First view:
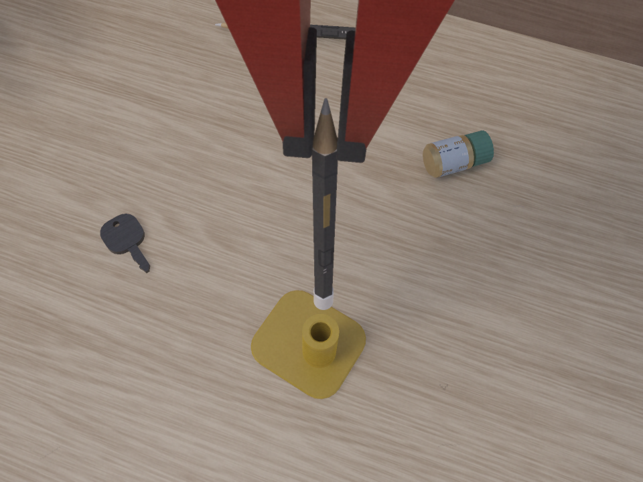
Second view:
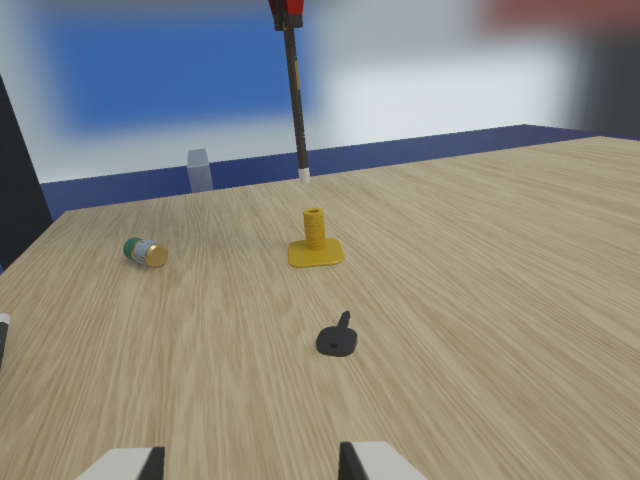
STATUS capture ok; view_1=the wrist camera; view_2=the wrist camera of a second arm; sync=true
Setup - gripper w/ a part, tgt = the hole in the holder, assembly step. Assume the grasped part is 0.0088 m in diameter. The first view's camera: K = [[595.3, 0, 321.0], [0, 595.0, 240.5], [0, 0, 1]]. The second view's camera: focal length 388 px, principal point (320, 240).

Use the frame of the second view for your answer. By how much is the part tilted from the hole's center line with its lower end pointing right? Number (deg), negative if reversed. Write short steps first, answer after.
Lower end at (305, 183)
50 mm back along its center line: (298, 121)
If it were straight, that would be at (299, 121)
The difference has a component of 1.3 px left
At about 1.27 px/mm, that's 1.3 / 1.27 = 1.0 mm
Its back end leans asin(1.0 / 50) = 1° that way, so its lower end points right
=> 1
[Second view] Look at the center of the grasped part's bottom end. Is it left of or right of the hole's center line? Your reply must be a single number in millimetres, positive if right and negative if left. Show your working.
Lower end at (305, 183), hole at (313, 210)
Gap along the axis ≈ 26.0 mm
Pushed straight in, it lands at (307, 212)
Its miss has a component of 5.6 px left
Scale that way ≈ 1.15 px/mm
Offset = 5.6 / 1.15 = 4.9 mm
=> -4.9
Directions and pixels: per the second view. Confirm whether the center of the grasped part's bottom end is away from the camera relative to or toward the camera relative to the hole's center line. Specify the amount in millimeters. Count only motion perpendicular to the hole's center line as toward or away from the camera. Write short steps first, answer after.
The second view: lower end at (305, 183), hole at (313, 210)
The first view: lower end at (323, 301), hole at (320, 331)
Let g be the gap along the axis, d the offset away from the second view's camera, and s the offset to the right in the second view
s ≈ -4.9 mm
In the second view it looks 23.8 mm out along the axis: 0.95 g + 0.32 d = 23.8
In the first view it looks 0.3 mm across the axis (right is positive): 0.86 d - 0.5 s = 0.3
Solving: g = 25.9 mm, d = -2.5 mm
=> Toward, 2.5 mm
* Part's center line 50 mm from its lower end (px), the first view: (324, 249)
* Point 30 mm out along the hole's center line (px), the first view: (322, 310)
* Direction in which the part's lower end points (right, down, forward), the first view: [0.00, 0.49, 0.87]
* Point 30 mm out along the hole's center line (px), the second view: (310, 177)
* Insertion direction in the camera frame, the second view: [0.07, 0.92, 0.39]
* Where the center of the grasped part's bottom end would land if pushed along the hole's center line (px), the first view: (322, 320)
